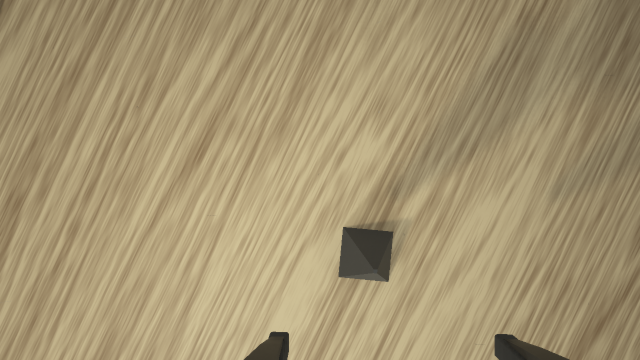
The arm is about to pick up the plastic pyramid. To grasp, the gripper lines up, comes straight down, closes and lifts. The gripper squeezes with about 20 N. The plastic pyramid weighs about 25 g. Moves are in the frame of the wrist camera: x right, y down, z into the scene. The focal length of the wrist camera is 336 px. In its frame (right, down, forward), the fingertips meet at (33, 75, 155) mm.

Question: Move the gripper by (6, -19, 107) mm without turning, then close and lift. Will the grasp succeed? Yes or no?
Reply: Yes

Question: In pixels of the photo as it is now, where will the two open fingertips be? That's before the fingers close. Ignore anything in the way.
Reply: (310, 251) and (430, 252)

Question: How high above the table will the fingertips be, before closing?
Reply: 3 mm

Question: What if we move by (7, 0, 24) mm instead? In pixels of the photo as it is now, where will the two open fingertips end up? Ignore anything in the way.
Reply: (306, 321) and (484, 322)

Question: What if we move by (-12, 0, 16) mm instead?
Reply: (268, 327) and (453, 329)

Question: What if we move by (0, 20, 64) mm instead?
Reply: (298, 326) and (443, 327)
